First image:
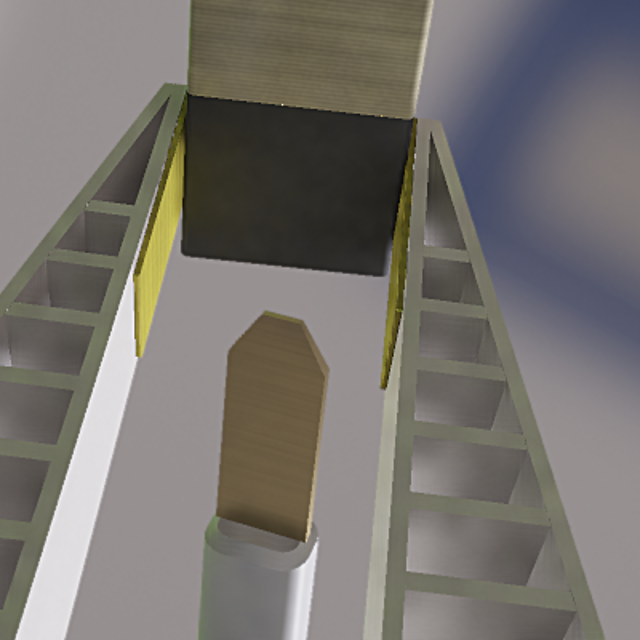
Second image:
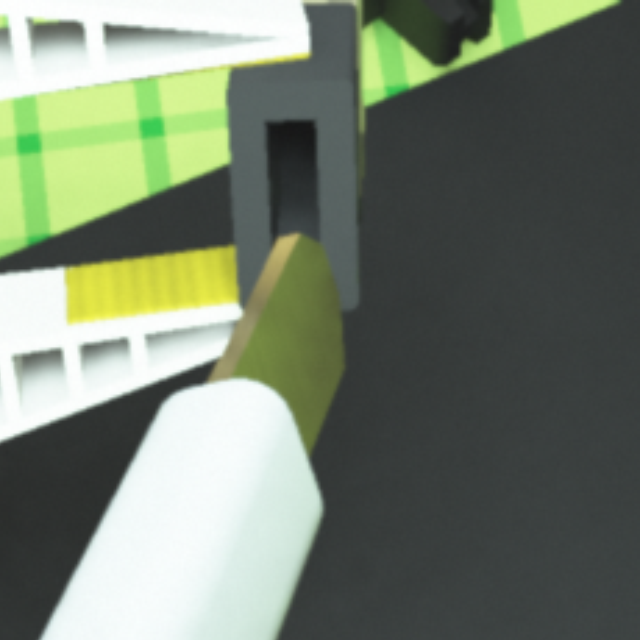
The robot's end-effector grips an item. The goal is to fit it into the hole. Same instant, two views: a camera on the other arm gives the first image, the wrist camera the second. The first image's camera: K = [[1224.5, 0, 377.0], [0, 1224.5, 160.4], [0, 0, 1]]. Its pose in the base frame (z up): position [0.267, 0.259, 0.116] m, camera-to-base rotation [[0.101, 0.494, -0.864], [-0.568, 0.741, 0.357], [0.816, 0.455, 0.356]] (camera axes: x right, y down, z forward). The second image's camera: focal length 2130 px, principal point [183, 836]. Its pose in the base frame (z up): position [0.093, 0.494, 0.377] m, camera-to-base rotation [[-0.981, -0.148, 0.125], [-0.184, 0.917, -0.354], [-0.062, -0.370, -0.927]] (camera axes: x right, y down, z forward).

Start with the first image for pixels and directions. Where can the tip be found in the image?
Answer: [282, 316]
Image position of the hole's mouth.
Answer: [288, 232]
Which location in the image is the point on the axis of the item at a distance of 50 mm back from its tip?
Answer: [259, 562]
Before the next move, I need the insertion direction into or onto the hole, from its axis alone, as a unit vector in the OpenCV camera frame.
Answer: [0.12, -0.81, -0.58]
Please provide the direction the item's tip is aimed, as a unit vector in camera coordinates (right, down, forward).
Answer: [0.11, -0.89, -0.44]
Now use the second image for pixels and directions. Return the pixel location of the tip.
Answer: [326, 271]
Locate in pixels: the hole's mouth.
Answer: [293, 201]
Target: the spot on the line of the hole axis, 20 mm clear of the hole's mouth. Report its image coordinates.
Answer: [287, 276]
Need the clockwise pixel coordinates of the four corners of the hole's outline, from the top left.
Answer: [264, 121], [316, 118], [321, 277], [272, 279]
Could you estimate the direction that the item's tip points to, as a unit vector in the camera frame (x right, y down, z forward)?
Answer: [0.24, -0.63, 0.74]
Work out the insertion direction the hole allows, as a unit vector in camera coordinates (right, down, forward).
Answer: [0.08, -0.64, 0.76]
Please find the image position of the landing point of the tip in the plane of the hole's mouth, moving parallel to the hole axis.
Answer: [330, 196]
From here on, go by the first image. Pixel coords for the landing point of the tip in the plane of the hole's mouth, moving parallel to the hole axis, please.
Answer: [293, 213]
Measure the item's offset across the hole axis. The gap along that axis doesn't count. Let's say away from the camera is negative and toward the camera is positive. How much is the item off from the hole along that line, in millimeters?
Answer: -4 mm
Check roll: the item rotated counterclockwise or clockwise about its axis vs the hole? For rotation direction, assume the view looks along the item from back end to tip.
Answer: Counterclockwise
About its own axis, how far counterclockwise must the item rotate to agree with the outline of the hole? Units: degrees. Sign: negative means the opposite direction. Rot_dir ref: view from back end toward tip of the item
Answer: -16
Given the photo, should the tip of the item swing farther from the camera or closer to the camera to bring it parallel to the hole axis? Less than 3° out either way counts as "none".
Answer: Closer
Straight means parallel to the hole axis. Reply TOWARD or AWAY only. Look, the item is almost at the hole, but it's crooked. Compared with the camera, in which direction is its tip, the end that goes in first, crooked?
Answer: AWAY
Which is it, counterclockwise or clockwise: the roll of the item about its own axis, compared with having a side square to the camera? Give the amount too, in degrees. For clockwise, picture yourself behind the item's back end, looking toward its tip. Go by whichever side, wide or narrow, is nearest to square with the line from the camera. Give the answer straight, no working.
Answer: Counterclockwise, 17°
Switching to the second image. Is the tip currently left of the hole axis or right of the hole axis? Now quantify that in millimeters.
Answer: Right, 4 mm
